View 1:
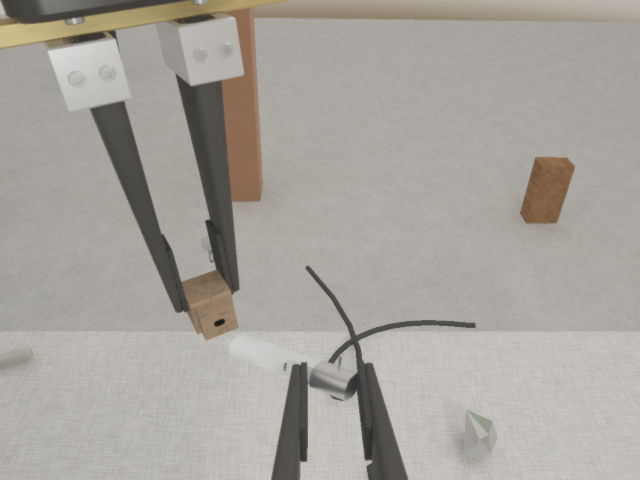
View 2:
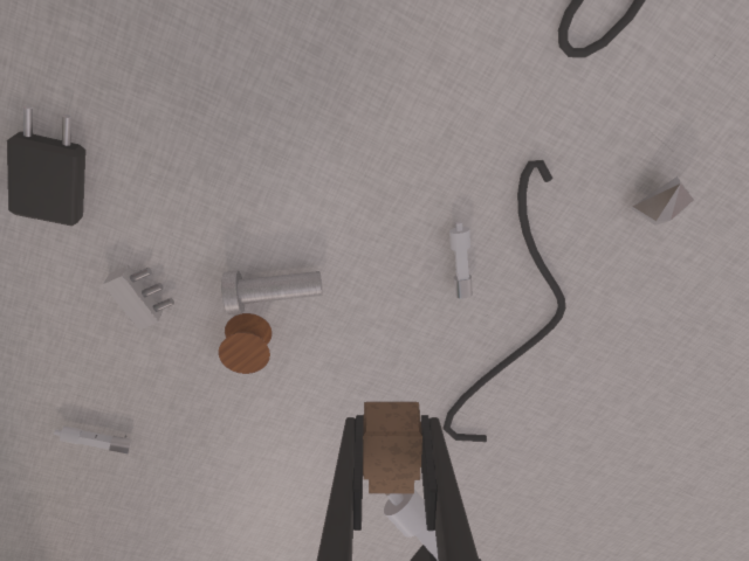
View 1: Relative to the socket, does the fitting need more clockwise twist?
No.

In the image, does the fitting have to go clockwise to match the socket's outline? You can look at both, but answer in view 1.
No.

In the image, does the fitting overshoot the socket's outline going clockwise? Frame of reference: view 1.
Yes.

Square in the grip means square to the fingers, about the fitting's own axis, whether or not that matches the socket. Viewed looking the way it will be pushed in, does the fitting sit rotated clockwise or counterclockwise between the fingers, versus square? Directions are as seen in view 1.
clockwise

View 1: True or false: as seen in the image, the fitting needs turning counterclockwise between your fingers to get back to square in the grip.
True

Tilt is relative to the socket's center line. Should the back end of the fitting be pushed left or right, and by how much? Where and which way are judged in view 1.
Left, 33°

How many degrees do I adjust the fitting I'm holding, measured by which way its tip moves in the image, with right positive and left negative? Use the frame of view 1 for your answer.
33°

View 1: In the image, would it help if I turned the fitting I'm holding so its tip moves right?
Yes

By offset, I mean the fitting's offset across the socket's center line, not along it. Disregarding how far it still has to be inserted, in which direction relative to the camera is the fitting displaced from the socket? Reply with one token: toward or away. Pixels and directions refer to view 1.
away
